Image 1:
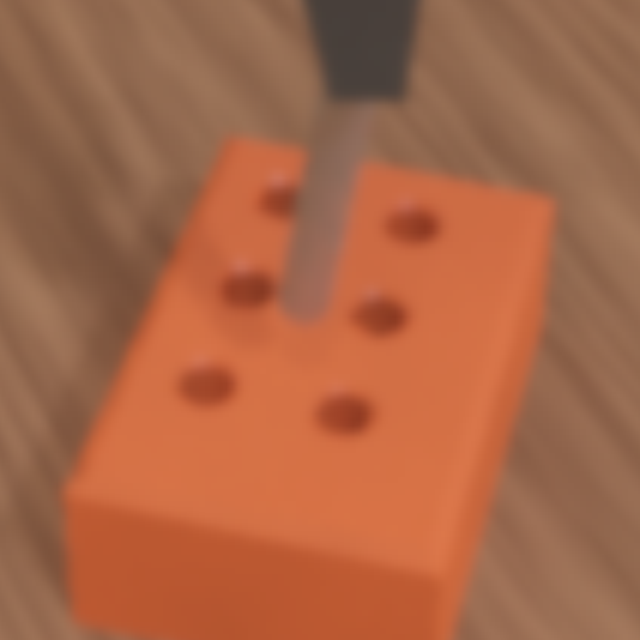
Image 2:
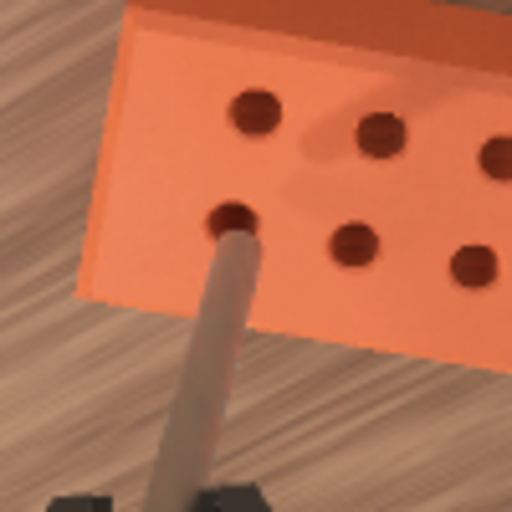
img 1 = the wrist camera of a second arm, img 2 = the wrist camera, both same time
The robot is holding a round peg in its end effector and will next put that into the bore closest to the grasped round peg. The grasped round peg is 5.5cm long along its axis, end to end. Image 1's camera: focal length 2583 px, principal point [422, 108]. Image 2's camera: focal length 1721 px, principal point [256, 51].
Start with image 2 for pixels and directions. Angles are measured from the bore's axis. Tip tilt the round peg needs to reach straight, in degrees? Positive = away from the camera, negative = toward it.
+7°

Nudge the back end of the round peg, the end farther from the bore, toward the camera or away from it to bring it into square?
Toward the camera

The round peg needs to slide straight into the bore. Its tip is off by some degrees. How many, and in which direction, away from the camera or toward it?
7 degrees, toward the camera.

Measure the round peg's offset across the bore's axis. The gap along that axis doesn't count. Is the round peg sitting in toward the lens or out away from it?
in

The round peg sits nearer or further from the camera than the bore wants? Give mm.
Nearer, 4.7 mm.

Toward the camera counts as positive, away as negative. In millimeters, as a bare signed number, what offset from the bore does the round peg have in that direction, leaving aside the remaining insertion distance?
4.7

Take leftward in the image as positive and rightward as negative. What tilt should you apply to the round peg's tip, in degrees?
7°
